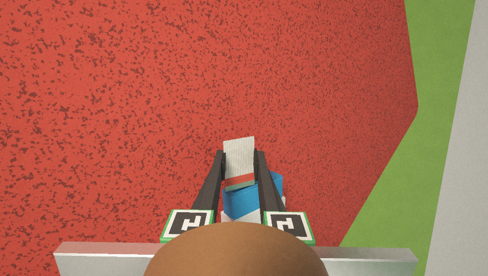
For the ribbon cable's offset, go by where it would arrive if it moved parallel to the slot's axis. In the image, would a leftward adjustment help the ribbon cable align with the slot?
No
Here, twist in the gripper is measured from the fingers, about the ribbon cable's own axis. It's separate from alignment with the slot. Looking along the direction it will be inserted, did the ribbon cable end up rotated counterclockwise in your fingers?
Yes
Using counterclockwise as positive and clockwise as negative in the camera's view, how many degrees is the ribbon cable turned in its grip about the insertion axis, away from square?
+26°
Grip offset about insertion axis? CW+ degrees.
-26°
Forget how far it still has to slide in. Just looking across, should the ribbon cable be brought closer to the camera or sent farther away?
farther away
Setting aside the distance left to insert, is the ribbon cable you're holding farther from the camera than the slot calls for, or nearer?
Nearer
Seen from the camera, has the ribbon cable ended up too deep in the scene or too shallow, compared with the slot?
Too shallow
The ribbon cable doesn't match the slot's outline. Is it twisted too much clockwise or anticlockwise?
clockwise
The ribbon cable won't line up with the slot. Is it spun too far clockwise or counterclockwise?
It's spun 11° too far clockwise.
